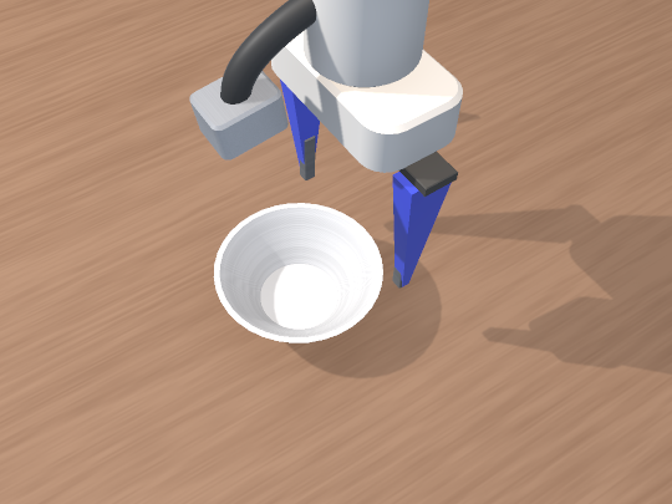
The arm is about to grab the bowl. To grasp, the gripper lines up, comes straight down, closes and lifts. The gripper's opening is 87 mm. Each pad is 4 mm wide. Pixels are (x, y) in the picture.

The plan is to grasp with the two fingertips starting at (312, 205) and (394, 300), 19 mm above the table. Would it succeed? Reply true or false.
false
